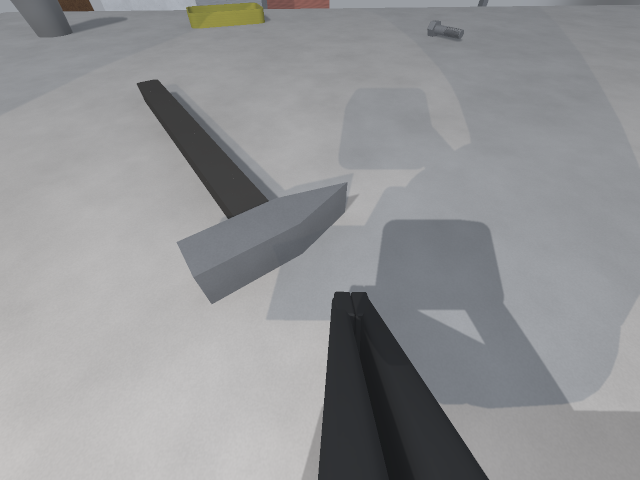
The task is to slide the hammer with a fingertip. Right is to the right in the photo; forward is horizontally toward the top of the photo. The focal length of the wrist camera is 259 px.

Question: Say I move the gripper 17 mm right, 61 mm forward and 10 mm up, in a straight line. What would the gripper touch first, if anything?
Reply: Nothing
